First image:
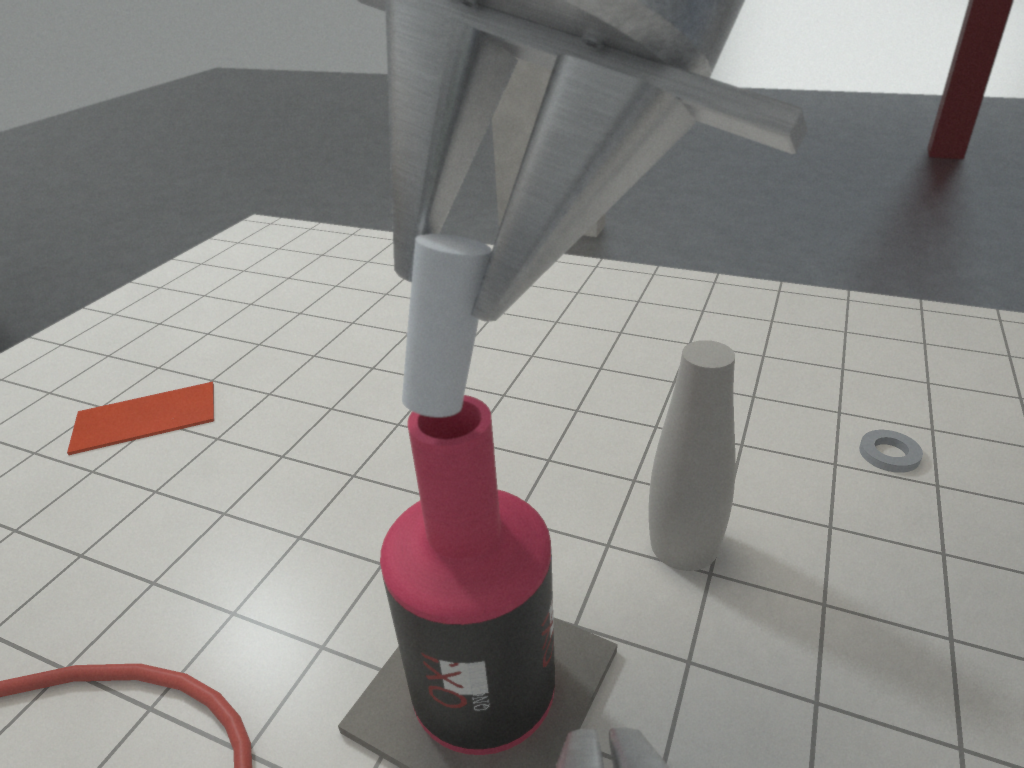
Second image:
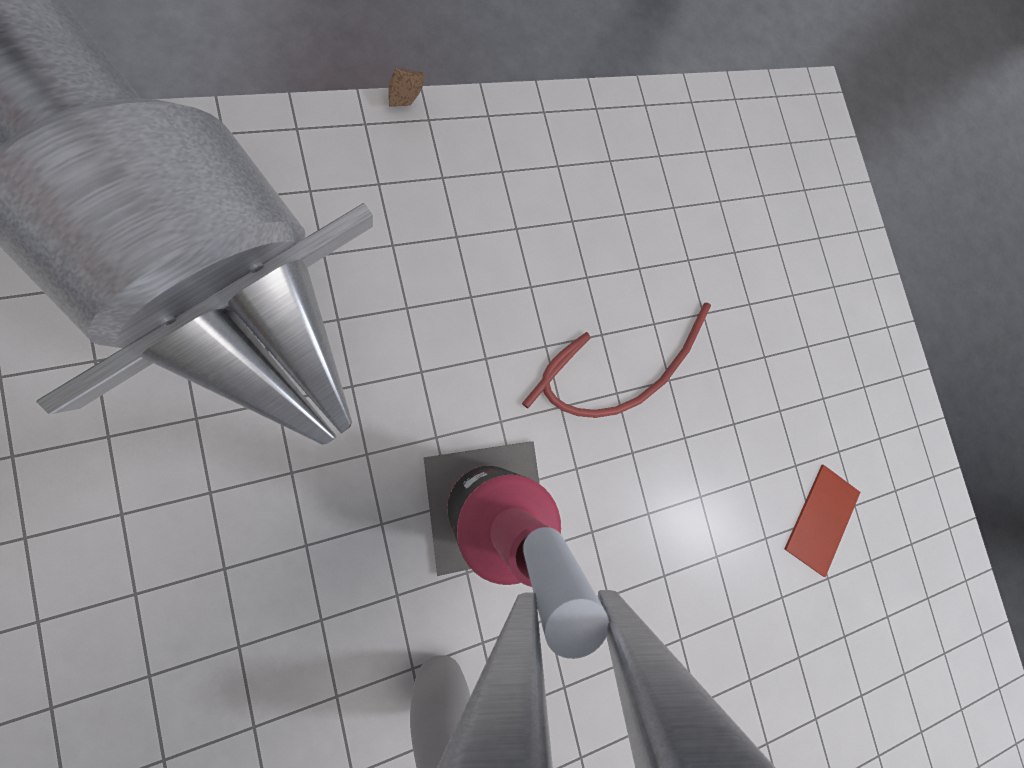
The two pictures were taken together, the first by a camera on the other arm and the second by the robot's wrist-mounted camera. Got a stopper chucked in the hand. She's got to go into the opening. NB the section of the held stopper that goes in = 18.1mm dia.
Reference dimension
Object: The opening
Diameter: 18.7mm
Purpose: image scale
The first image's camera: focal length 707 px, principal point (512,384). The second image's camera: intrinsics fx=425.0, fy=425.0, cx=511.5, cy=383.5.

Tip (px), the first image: (432,402)
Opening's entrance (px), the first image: (449,418)
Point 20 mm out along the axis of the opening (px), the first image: (442,360)
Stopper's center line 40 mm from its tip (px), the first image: (451,262)
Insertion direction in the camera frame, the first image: [0.05, 0.82, 0.57]
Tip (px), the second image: (544,546)
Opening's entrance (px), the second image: (537,556)
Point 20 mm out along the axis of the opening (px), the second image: (552,571)
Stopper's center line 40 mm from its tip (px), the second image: (572,618)
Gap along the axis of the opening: 9 mm
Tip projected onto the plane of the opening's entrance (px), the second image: (537,541)
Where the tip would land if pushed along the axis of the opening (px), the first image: (435,429)
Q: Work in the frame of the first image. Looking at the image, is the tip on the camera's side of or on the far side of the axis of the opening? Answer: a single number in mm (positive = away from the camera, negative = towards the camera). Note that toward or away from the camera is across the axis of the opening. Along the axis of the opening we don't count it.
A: -4
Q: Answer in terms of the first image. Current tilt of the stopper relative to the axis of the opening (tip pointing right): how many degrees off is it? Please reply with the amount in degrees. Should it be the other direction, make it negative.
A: -14
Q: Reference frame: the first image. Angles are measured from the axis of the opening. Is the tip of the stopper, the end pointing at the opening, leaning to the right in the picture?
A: No
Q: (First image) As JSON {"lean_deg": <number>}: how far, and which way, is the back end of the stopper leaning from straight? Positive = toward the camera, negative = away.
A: {"lean_deg": -9}
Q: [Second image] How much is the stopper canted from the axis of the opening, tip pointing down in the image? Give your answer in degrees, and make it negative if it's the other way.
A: -16
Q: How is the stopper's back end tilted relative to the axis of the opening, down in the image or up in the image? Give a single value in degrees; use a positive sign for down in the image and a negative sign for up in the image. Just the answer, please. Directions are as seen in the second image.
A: 16
